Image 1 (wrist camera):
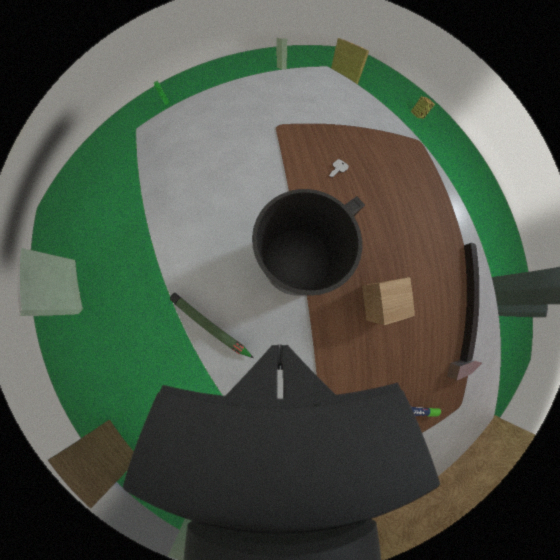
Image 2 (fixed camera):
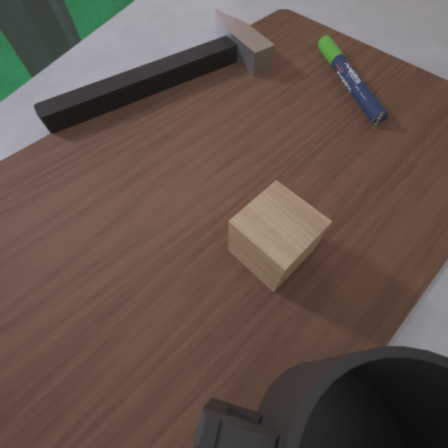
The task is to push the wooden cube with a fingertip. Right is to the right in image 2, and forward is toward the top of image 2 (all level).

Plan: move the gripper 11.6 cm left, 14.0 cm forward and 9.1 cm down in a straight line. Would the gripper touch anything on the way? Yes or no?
Yes
